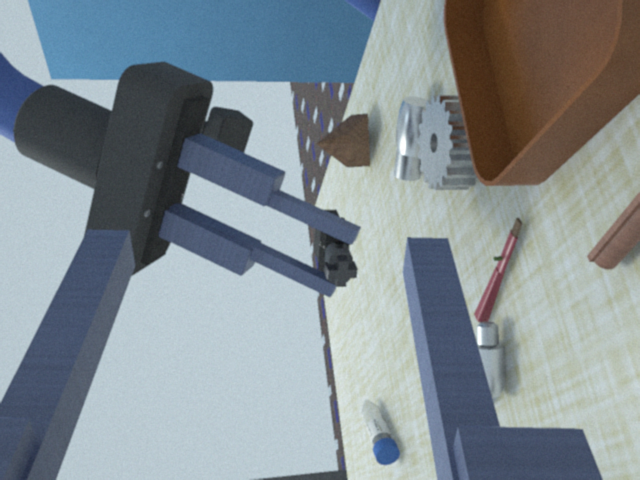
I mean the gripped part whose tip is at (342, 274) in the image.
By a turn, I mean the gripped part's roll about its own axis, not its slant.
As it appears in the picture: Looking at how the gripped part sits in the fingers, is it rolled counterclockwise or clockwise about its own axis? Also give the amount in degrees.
Counterclockwise, 16 degrees
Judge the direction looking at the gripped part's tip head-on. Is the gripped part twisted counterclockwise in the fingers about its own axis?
Yes
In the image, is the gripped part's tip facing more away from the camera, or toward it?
Toward
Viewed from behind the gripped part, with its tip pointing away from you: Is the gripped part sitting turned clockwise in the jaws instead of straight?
Yes
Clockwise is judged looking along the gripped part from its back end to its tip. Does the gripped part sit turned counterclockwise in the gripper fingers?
No
